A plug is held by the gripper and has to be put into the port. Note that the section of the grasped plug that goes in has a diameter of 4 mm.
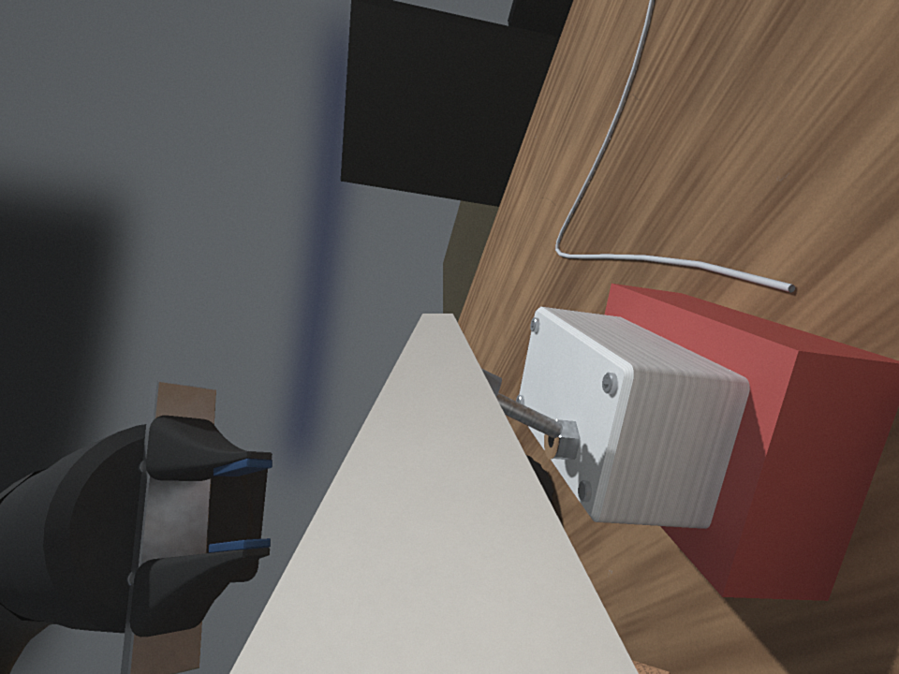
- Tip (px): (559, 431)
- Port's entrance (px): (551, 438)
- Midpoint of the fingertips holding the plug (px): (437, 365)
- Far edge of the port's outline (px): (548, 438)
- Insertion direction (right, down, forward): [0.98, 0.11, 0.17]
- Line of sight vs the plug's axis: 72.8 deg
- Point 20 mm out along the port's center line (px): (472, 432)
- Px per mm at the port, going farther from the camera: 1.5

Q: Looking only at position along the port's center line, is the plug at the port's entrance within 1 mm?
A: Yes
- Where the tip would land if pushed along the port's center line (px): (562, 432)

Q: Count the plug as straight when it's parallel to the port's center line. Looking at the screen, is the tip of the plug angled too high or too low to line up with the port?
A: Too low

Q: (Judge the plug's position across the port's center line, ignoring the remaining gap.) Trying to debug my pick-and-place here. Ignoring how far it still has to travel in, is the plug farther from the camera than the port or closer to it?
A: Closer

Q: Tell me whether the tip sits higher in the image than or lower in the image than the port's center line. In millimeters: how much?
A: Higher, 1.9 mm

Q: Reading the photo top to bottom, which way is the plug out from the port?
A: Toward the top
